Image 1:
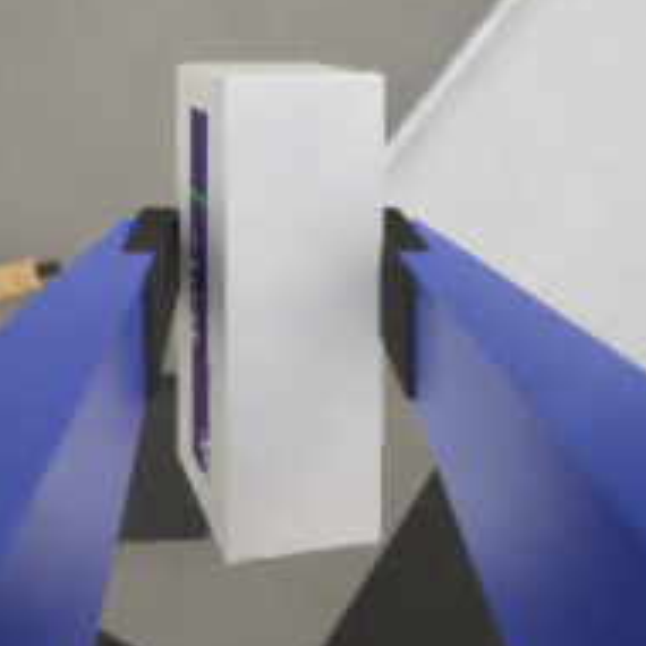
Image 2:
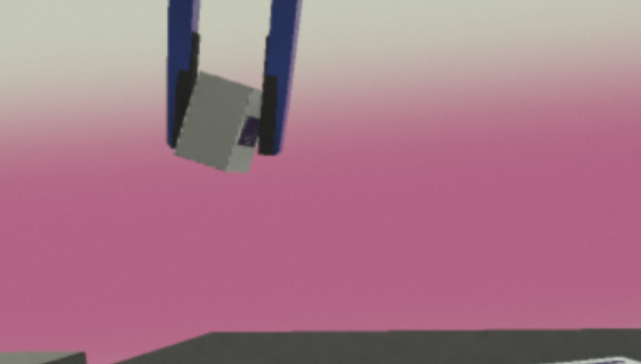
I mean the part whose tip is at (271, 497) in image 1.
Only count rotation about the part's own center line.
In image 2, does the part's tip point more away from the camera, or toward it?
toward

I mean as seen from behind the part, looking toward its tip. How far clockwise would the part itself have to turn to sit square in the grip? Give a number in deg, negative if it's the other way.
14

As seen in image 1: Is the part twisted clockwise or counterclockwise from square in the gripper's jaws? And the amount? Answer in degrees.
counterclockwise, 14°

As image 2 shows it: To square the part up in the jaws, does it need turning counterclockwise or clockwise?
counterclockwise
